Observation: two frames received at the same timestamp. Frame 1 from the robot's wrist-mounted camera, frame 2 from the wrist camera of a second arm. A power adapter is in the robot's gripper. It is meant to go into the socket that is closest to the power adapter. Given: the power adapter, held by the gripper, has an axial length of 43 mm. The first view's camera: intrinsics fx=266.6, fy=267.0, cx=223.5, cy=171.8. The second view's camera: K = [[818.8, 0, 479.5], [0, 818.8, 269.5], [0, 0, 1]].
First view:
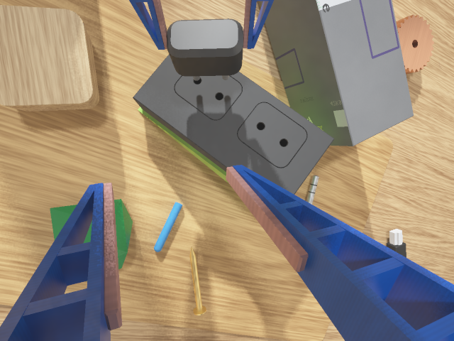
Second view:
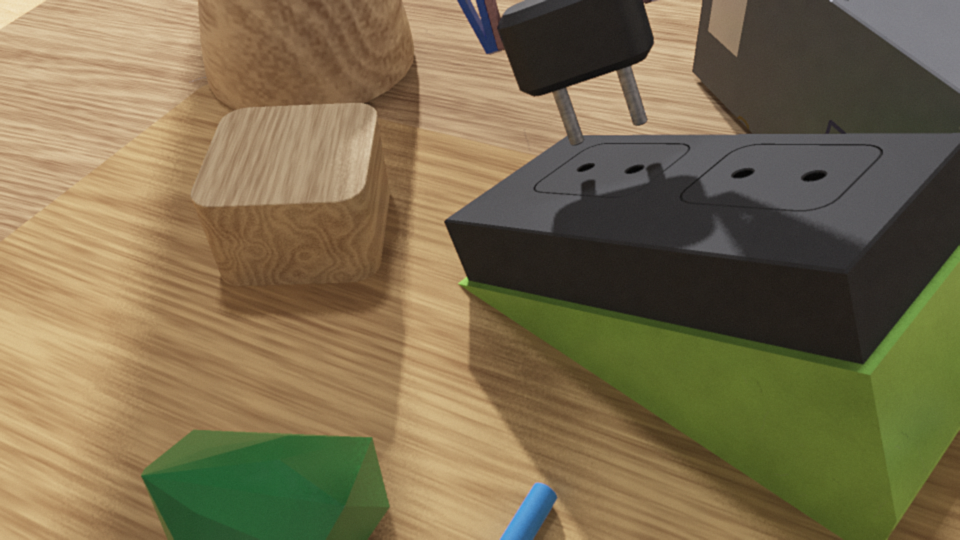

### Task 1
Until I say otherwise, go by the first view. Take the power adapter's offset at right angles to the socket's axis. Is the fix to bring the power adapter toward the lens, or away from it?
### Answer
Toward the lens, 2.6 mm.
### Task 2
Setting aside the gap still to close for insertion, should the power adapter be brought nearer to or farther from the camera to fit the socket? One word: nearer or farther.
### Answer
nearer
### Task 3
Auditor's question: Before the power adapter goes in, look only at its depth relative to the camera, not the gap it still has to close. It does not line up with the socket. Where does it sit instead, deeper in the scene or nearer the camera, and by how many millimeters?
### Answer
Deeper in the scene, 2.6 mm
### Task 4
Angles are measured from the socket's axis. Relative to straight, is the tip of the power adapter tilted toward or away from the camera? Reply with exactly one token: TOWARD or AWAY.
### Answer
TOWARD
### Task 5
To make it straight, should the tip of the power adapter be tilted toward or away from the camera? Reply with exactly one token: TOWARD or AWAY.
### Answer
AWAY
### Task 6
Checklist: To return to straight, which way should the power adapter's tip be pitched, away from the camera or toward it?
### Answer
The tip should be pitched 2° away from the camera.
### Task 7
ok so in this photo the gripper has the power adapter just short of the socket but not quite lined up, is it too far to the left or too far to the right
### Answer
too far to the right
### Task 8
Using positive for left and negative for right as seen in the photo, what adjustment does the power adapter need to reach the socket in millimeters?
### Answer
+2.7 mm
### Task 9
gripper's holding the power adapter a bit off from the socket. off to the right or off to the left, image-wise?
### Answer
to the right
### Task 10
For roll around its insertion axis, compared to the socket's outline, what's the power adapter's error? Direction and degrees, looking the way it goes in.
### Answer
Counterclockwise 37°
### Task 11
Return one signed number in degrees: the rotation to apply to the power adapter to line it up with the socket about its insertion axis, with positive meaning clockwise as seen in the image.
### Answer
37
